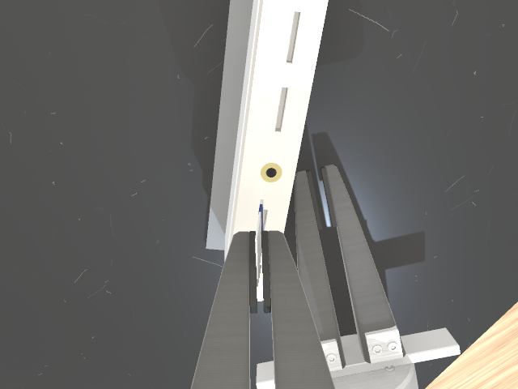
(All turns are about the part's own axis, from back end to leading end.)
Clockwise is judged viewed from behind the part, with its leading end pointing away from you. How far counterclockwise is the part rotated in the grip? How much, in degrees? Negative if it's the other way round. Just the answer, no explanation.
0

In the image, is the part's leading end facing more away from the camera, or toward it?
Away
